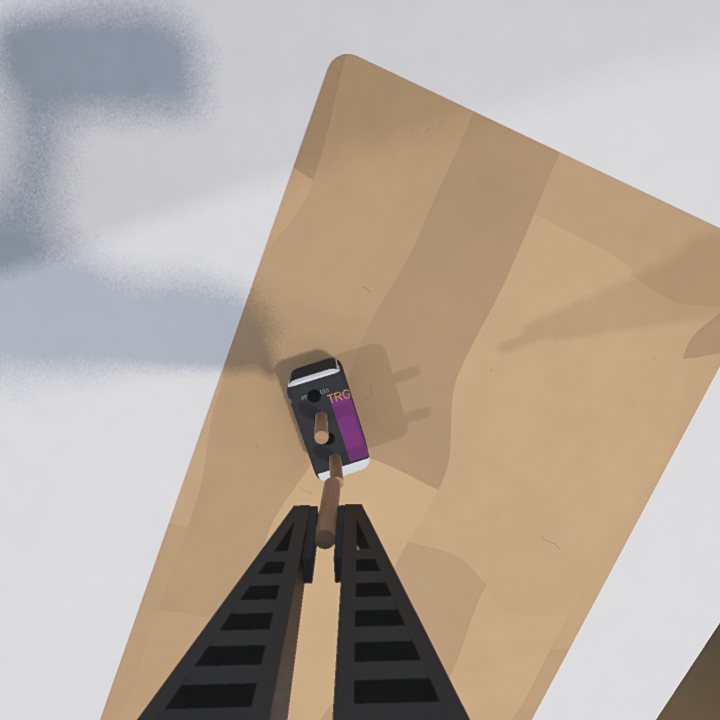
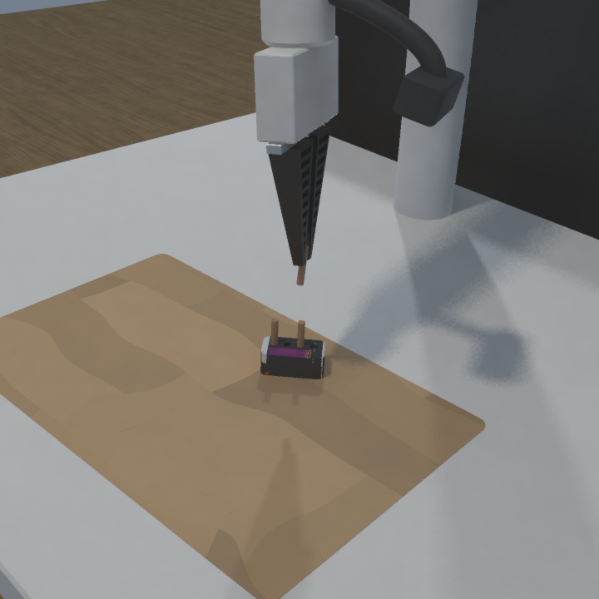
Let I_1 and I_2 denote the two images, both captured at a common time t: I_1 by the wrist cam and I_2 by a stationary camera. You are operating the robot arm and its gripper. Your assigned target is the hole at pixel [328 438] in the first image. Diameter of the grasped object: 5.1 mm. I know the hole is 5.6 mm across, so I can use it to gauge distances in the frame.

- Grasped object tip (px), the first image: (332, 485)
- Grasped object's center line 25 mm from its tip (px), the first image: (326, 530)
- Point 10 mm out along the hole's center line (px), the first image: (328, 449)
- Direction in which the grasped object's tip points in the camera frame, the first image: [-0.01, -0.16, 0.99]
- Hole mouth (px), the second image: (287, 344)
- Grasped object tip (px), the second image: (300, 284)
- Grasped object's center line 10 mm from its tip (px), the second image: (301, 271)
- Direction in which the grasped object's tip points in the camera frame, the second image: [-0.12, 0.89, 0.45]
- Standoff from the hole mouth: 53.0 mm
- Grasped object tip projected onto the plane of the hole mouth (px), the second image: (296, 346)
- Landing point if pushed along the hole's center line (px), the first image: (328, 421)
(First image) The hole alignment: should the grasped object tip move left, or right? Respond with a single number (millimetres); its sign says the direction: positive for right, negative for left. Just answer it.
-0.6
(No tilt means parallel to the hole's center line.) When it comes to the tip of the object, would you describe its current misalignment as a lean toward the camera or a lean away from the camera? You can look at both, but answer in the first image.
Away
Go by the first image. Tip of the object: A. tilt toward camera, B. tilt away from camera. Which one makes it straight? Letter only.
A
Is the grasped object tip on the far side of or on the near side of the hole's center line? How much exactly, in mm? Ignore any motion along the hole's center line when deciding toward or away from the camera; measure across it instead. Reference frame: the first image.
Near side, 7.7 mm
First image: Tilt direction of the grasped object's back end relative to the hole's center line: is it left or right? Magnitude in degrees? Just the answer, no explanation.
Left, 5 deg
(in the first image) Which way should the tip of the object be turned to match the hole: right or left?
Left
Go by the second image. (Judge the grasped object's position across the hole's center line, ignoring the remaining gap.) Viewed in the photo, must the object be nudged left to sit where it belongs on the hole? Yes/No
Yes
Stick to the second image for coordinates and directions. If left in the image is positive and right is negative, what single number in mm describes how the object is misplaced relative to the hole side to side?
-7.1 mm
